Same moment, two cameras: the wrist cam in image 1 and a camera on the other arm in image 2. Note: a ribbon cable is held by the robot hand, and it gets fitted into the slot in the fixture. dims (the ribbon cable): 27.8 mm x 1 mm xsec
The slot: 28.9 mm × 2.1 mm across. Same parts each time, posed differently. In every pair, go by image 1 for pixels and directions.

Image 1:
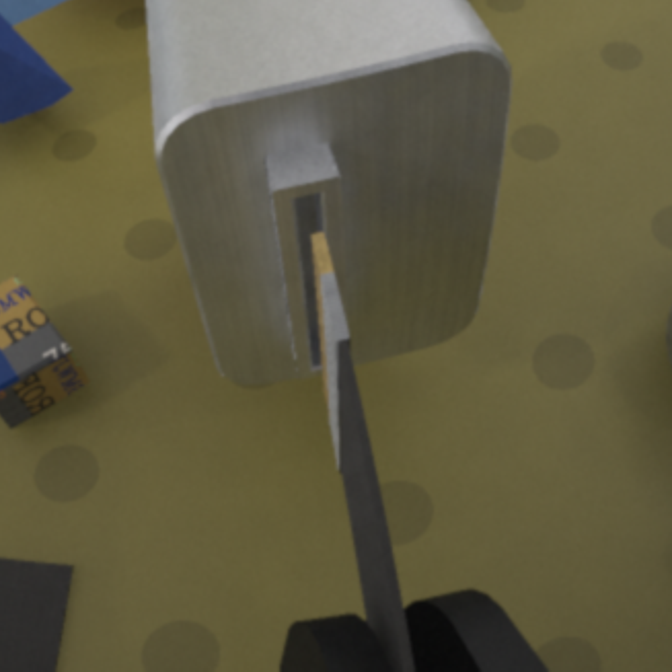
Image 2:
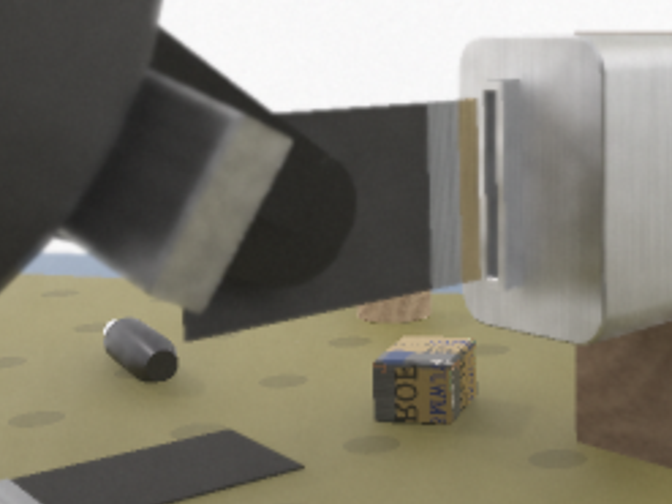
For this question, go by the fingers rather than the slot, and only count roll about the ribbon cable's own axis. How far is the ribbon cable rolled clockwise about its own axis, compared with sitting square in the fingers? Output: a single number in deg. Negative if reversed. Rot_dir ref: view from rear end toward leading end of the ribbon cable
-13.6

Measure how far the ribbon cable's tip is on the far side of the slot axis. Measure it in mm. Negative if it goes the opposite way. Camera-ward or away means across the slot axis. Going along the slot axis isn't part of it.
0.3

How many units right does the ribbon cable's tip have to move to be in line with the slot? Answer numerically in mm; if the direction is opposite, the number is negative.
-0.1

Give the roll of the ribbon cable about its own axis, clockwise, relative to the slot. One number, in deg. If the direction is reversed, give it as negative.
0.0

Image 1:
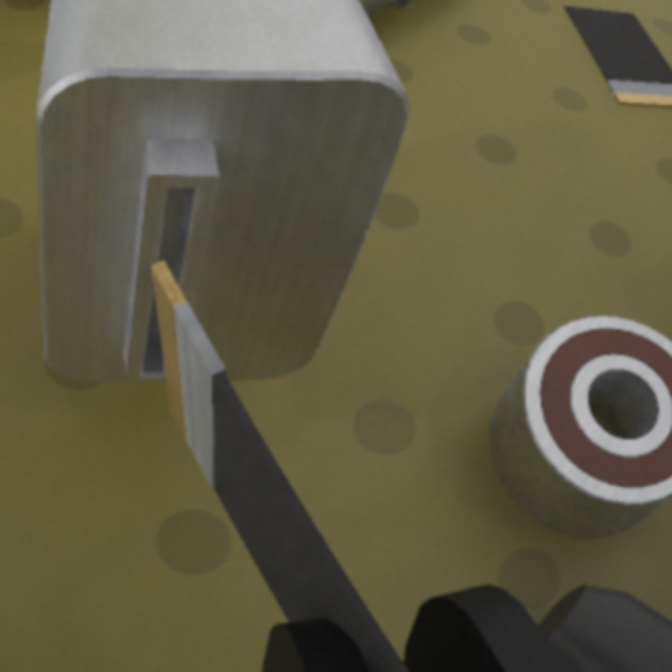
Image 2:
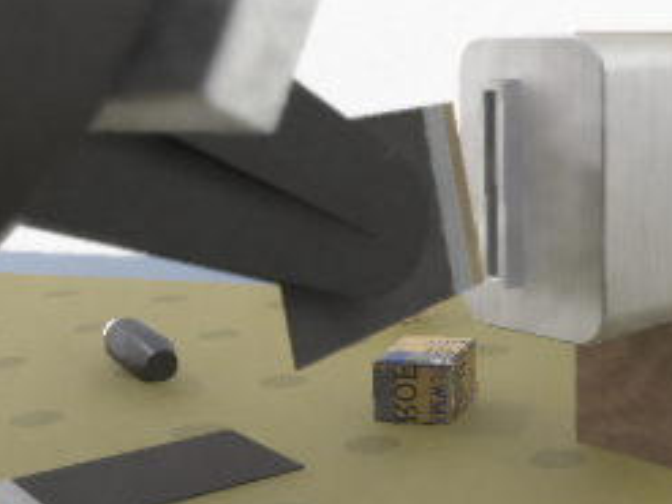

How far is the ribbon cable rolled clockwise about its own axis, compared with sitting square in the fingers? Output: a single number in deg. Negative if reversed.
-6.6

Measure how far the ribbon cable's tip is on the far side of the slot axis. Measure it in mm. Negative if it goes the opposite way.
0.5

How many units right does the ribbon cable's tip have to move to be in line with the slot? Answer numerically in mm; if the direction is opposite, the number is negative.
0.1

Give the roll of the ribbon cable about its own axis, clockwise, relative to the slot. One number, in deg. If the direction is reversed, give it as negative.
-9.4

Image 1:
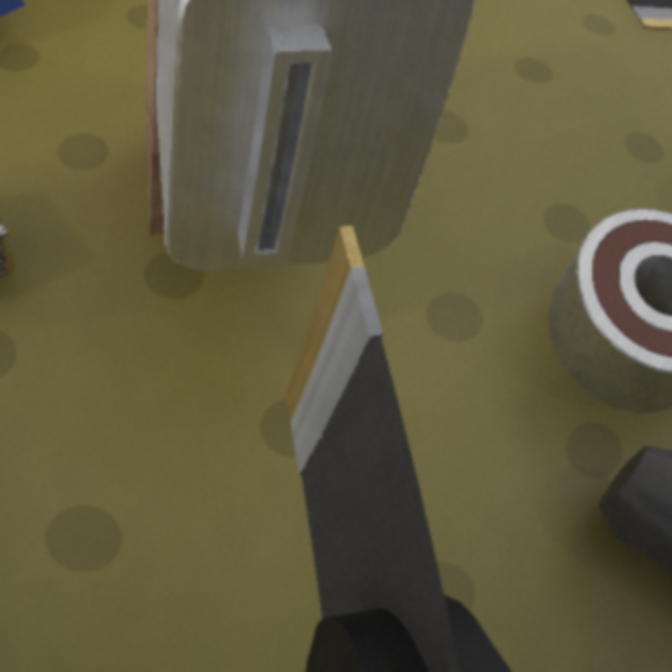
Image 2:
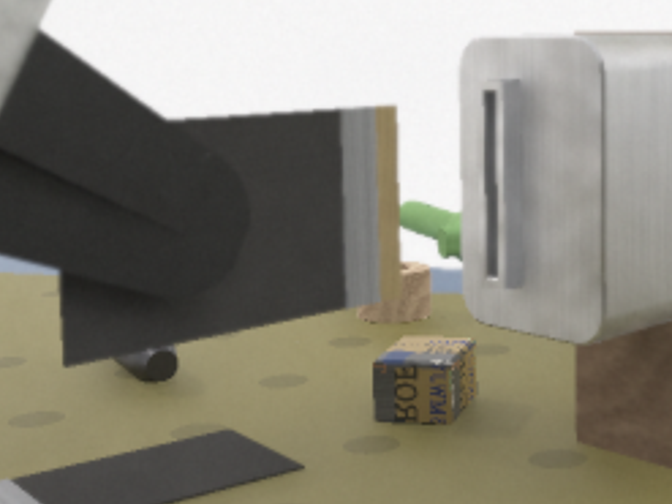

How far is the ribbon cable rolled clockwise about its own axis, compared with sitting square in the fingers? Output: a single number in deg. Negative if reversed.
-0.8

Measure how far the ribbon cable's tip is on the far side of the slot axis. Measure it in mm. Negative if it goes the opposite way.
0.4

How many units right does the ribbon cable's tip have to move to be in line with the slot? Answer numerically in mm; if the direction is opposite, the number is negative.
0.1

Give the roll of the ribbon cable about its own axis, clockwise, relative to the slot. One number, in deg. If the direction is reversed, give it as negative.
0.0

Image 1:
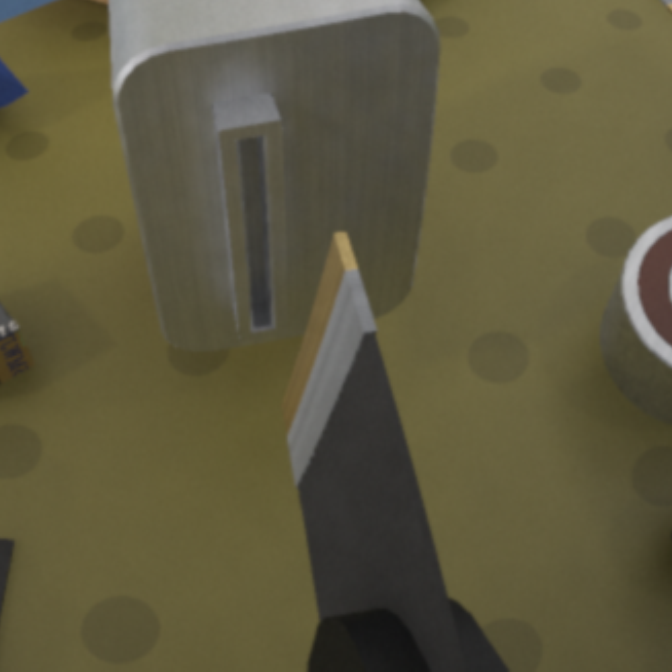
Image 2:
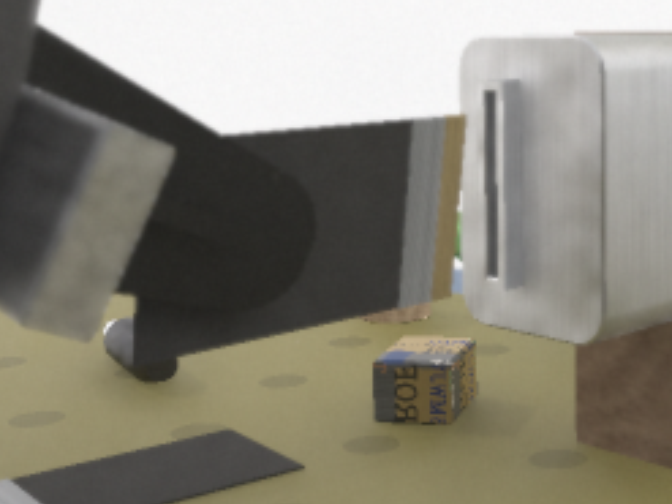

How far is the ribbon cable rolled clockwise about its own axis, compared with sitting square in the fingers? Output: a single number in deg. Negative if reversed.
0.0

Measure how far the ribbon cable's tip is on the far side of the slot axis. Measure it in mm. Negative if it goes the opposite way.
2.3

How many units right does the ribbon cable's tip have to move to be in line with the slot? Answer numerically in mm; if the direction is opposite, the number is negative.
-2.8

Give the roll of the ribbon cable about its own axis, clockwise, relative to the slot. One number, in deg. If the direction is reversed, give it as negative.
9.3
